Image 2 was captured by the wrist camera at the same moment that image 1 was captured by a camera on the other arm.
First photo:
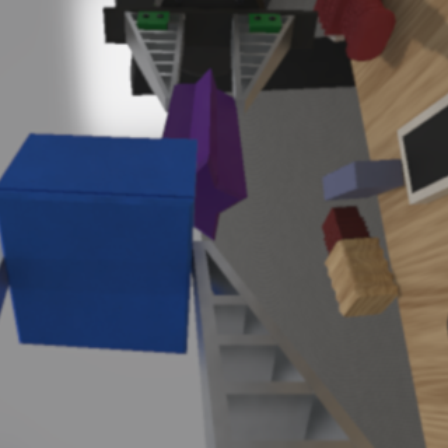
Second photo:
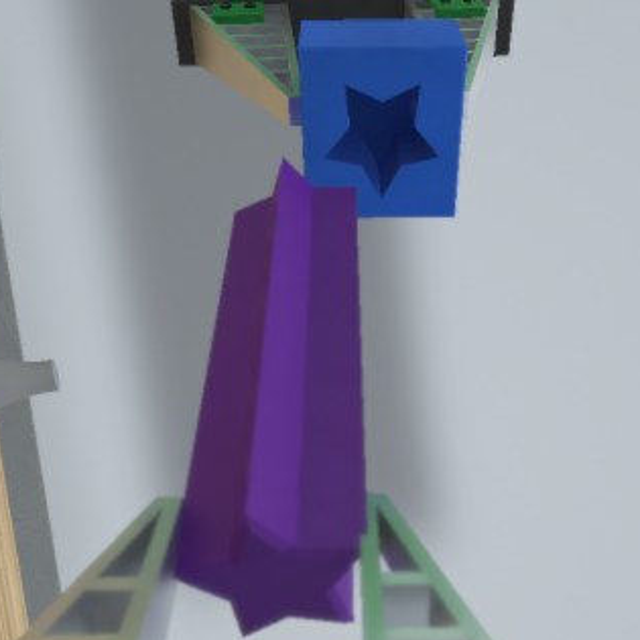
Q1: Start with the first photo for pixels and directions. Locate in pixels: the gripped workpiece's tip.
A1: (196, 202)
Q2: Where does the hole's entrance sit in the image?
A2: (116, 210)
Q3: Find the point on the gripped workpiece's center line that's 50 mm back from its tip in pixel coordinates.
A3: (199, 145)
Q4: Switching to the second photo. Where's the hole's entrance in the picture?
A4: (381, 138)
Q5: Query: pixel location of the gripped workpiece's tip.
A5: (300, 215)
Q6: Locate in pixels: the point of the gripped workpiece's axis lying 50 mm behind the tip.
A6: (292, 338)
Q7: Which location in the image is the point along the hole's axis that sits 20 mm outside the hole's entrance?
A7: (385, 166)
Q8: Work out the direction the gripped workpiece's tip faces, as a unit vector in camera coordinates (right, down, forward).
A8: [-0.02, -0.72, 0.70]
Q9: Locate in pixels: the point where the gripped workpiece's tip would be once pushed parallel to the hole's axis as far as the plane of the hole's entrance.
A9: (303, 179)
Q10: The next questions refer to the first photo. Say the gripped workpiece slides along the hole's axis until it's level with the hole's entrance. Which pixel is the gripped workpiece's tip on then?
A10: (193, 246)
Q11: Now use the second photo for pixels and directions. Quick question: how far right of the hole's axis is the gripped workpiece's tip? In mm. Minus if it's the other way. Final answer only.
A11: -21
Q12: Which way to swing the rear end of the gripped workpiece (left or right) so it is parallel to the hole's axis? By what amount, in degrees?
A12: 0 degrees
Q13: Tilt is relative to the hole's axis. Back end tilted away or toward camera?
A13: away
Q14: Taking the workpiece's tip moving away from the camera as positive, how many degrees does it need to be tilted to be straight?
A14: 5°
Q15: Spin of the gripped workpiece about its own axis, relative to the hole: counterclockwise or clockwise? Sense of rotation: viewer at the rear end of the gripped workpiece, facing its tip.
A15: clockwise
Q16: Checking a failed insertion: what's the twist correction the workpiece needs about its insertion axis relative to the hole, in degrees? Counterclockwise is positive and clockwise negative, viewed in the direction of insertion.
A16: 25°
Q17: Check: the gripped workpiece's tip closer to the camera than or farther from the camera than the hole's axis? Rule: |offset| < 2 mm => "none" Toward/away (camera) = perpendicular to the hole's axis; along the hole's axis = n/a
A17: farther
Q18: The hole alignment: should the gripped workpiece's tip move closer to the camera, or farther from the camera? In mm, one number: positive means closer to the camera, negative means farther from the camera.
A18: 10
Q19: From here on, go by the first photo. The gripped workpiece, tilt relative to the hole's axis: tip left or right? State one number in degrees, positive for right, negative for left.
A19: -1
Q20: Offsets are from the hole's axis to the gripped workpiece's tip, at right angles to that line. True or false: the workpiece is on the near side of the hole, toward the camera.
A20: False
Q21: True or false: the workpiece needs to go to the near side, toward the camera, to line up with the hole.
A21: True
